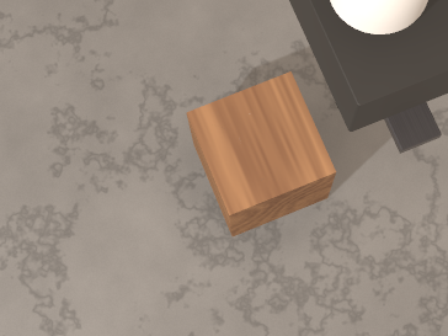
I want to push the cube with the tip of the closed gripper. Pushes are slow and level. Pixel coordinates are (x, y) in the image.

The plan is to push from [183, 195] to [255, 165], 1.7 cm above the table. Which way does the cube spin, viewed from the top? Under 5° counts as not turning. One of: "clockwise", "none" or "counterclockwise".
none

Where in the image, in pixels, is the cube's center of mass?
[260, 157]
